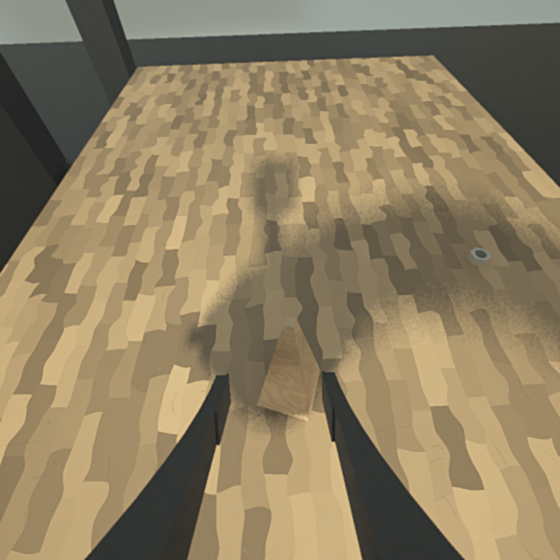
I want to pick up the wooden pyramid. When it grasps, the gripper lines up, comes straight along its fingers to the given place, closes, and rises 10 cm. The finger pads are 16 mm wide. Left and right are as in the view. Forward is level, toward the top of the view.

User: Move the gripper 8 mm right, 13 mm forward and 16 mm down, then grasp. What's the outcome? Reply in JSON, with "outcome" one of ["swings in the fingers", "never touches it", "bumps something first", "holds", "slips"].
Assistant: {"outcome": "holds"}

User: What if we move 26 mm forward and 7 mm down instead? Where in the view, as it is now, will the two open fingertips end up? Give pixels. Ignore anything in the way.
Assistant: (236, 345) and (316, 343)

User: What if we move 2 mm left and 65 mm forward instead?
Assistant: (236, 282) and (309, 280)

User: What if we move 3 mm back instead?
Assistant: (229, 395) and (322, 392)

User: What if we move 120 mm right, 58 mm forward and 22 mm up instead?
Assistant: (455, 264) and (538, 261)

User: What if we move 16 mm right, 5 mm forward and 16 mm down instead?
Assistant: (264, 389) and (347, 386)

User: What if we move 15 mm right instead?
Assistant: (259, 387) and (351, 385)

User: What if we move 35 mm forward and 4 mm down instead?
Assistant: (237, 328) and (316, 326)
